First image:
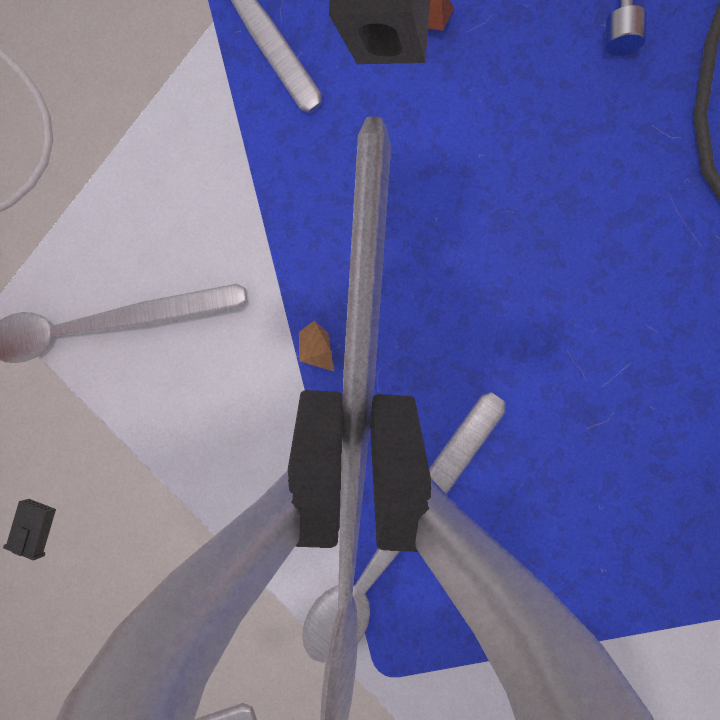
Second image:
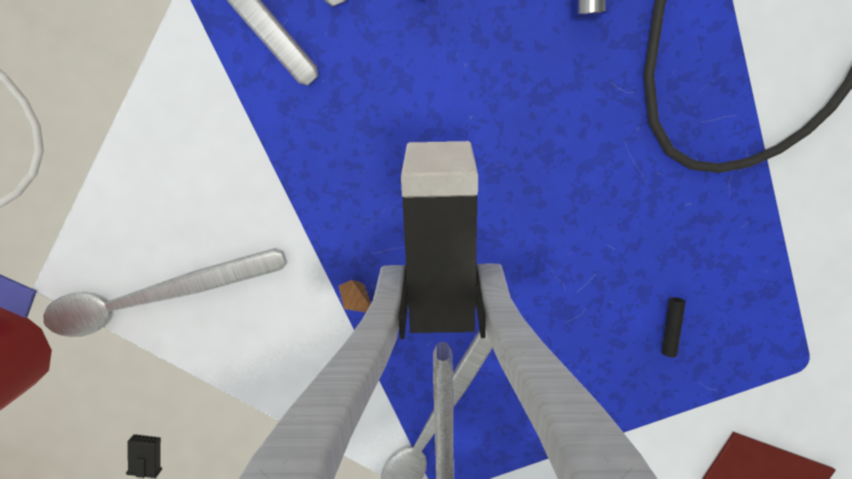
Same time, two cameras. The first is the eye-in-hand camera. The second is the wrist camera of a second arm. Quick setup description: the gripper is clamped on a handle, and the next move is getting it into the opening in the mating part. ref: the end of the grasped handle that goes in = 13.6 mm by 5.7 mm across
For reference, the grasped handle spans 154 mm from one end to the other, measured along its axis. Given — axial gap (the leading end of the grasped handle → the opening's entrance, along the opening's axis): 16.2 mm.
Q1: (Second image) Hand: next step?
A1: It's lined up and straight, so push it straight in.
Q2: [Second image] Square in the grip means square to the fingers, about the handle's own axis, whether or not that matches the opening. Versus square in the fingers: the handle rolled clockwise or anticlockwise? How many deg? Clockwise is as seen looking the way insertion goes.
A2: 14.8° anticlockwise
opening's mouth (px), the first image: x=381, y=41
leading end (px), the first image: x=376, y=122
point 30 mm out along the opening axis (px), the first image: x=371, y=188
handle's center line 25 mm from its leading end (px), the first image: x=368, y=240
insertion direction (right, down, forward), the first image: [0.06, -0.99, -0.15]
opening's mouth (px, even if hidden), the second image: x=441, y=304
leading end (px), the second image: x=442, y=351
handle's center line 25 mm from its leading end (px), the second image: x=443, y=414
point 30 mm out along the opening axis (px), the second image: x=443, y=388
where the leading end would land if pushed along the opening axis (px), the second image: x=441, y=304
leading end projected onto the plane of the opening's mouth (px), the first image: x=381, y=41
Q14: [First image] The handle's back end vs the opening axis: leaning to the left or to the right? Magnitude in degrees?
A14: 0.0°
